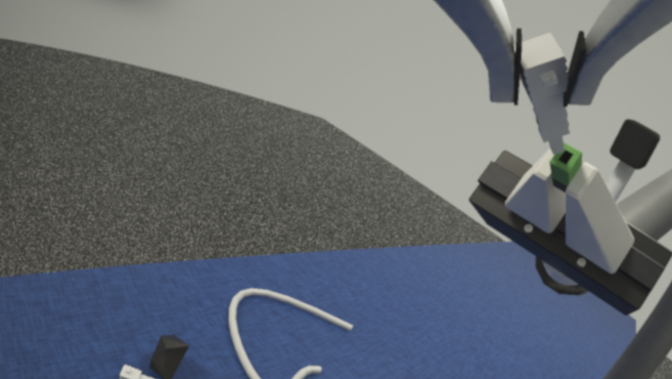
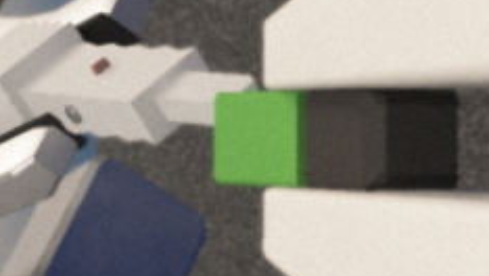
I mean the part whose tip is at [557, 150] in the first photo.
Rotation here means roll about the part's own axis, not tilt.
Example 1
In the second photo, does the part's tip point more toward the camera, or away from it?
toward
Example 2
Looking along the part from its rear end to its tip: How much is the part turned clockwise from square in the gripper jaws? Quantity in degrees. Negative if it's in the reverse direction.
-18
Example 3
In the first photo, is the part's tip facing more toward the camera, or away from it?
away
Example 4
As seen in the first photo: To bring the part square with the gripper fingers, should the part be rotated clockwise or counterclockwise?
clockwise
